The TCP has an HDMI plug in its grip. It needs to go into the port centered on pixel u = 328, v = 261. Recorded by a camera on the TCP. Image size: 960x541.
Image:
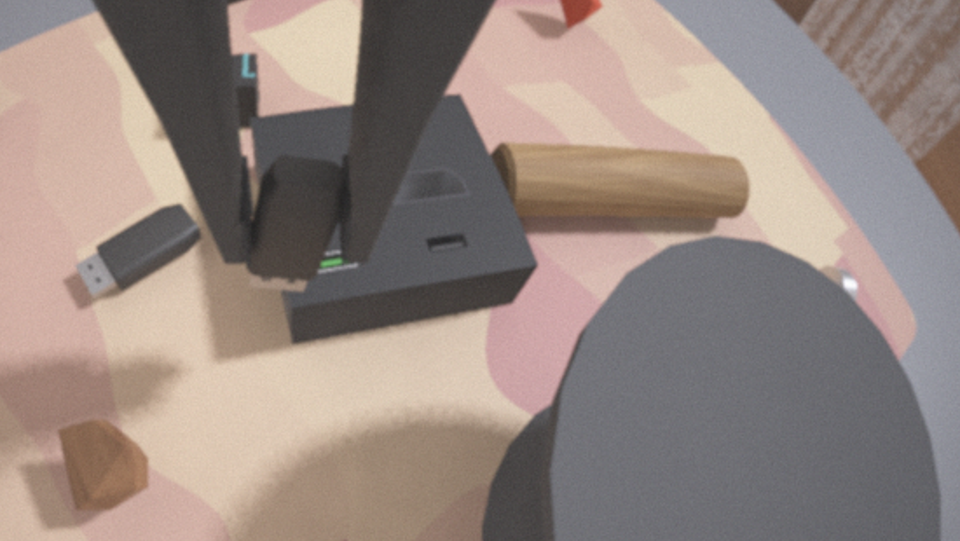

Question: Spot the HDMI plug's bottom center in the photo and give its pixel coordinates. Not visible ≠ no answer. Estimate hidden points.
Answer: [275, 282]

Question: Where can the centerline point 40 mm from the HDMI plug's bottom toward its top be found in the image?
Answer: [307, 176]

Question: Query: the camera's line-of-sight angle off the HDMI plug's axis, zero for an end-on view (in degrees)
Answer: 33.3°

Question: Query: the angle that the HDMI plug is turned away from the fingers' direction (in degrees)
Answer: 11.3°

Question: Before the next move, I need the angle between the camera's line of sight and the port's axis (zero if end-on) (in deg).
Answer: 30.7°

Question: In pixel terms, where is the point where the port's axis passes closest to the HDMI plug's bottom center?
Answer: [330, 236]

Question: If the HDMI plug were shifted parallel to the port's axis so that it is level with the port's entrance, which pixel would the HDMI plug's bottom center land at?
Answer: [277, 305]

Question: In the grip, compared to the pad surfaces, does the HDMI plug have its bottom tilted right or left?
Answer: left

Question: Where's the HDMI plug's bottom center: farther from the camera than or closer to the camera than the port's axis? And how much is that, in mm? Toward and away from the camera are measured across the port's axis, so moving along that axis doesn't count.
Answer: closer, 14 mm

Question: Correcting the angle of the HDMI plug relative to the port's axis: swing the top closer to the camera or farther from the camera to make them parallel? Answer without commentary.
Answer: closer

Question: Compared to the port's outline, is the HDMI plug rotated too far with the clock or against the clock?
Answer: with

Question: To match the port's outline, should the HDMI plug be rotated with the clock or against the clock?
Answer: against
